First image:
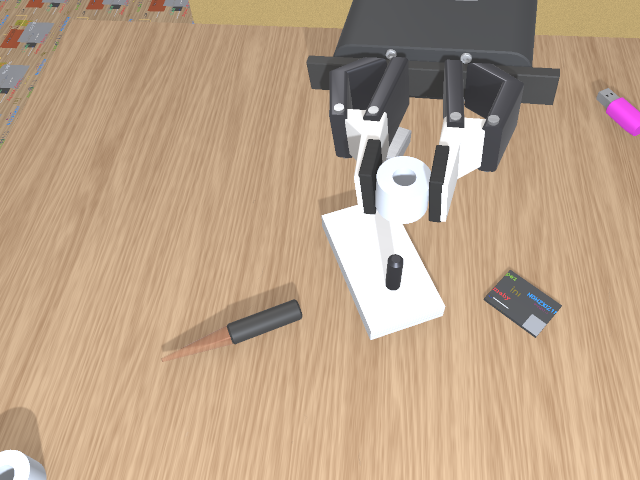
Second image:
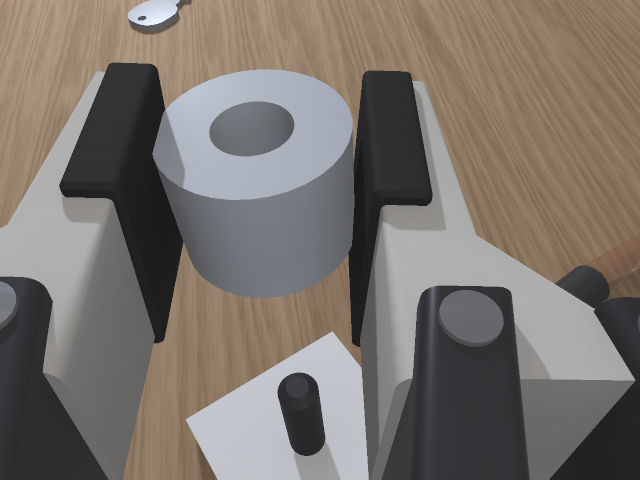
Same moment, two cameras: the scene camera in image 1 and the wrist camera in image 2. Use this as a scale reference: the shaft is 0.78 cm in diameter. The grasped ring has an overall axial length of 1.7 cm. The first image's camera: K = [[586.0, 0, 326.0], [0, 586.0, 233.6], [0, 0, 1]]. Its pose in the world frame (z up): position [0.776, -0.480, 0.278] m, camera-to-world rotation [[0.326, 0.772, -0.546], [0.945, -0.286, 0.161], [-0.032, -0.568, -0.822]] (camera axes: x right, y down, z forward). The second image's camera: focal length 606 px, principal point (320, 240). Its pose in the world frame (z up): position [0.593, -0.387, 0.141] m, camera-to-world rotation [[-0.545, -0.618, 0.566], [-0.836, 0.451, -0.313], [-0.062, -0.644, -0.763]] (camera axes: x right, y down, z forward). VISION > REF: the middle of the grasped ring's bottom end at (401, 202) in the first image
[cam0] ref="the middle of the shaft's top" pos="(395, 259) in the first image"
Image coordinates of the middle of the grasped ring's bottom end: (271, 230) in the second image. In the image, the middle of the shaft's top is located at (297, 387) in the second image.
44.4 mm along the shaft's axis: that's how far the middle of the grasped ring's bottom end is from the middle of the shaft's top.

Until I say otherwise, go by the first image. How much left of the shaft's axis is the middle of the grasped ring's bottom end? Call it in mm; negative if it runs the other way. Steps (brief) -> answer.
Lower end at (401, 202), shaft at (395, 259)
Gap along the axis ≈ 44.4 mm
Pushed straight on, it lands at (394, 259)
Its miss has a component of 1.3 px left
Scale that way ≈ 2.08 px/mm
Offset = 1.3 / 2.08 = 0.6 mm
So: 0.6

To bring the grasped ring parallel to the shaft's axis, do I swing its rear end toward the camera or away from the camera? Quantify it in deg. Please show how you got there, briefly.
Lower end at (401, 202)
10 mm back along its center line: (403, 188)
If it were straight, that would be at (403, 187)
The difference has a component of 0.1 px toward the camera
At about 1.91 px/mm, that's 0.1 / 1.91 = 0.1 mm
Its rear end leans asin(0.1 / 10) = 1° that way, so its lower end points away from the camera
So: 1 degree away

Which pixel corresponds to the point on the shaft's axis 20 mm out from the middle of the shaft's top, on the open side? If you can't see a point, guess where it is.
(398, 235)

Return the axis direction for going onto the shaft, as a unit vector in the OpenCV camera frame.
[0.03, 0.57, 0.82]

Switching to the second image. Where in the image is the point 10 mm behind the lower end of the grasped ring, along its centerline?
(260, 174)

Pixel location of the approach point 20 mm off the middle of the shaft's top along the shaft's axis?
(285, 330)

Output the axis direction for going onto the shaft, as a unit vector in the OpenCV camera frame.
[0.06, 0.64, 0.76]

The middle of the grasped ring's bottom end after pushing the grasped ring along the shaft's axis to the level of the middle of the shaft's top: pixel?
(300, 385)
